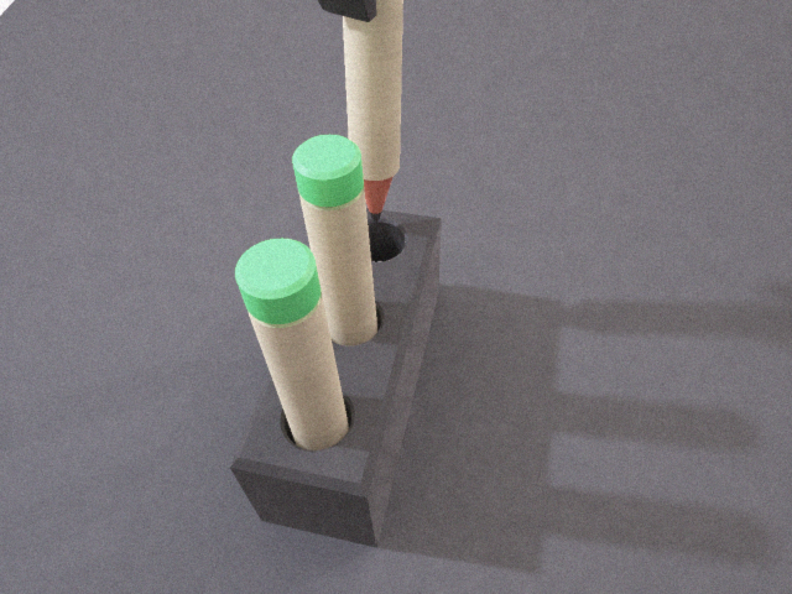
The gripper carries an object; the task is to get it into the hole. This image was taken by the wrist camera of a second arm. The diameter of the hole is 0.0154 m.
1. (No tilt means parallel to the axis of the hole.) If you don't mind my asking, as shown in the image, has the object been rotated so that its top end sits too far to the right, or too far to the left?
Its top end sits 3° too far to the right.

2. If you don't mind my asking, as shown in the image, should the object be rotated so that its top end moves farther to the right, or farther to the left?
Its top end should move 3° farther to the left.

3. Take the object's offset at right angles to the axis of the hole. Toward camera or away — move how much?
4.9 mm toward the camera.

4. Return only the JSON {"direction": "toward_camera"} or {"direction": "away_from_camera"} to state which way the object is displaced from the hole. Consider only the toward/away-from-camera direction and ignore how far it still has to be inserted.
{"direction": "away_from_camera"}

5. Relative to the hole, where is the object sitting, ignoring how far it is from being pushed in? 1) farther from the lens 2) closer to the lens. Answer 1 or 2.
1

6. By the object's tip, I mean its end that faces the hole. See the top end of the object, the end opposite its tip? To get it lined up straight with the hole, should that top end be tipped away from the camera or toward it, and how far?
Toward the camera, 4 degrees.

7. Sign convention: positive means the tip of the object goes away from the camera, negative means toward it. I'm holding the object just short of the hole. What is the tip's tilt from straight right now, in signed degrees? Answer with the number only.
-4

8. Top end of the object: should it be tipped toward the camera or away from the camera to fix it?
toward
